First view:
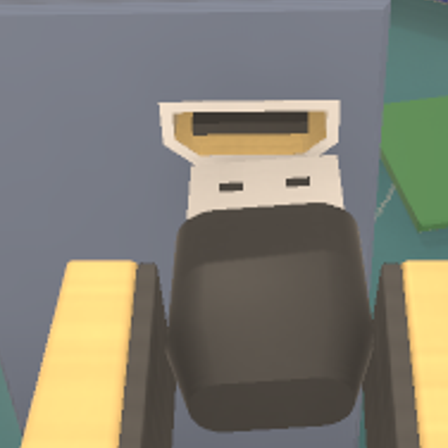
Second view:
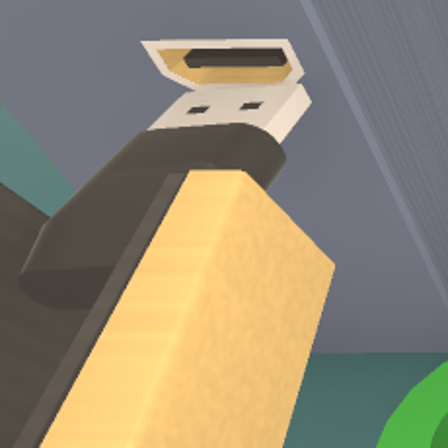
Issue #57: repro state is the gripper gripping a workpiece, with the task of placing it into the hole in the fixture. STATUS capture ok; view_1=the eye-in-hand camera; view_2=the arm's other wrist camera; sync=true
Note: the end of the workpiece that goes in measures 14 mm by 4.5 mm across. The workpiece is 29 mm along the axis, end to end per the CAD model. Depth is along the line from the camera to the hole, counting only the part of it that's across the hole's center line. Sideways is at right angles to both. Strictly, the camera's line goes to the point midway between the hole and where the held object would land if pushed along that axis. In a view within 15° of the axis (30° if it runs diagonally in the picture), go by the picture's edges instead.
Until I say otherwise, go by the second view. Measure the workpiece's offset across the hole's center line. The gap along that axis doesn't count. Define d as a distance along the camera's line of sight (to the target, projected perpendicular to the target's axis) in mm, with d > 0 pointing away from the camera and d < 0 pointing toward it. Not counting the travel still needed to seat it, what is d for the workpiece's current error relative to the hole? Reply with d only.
2
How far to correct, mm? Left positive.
4 mm
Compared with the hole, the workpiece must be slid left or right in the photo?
Left
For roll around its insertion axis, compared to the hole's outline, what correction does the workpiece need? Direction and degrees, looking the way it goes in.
Clockwise 3.6°
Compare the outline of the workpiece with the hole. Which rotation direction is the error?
Counterclockwise
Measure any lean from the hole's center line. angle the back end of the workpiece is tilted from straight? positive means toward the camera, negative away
+1.8°
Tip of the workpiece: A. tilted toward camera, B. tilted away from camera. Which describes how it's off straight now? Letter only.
B
